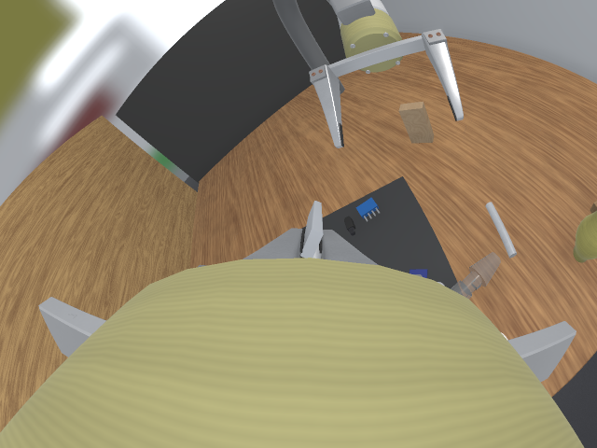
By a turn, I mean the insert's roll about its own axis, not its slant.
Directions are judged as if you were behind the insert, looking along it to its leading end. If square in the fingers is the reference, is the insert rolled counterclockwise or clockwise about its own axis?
clockwise
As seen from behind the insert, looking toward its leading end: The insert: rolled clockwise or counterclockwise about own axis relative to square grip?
clockwise
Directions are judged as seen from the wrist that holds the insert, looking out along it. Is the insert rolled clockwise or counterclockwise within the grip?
clockwise
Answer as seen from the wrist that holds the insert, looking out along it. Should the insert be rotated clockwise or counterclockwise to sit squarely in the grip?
counterclockwise
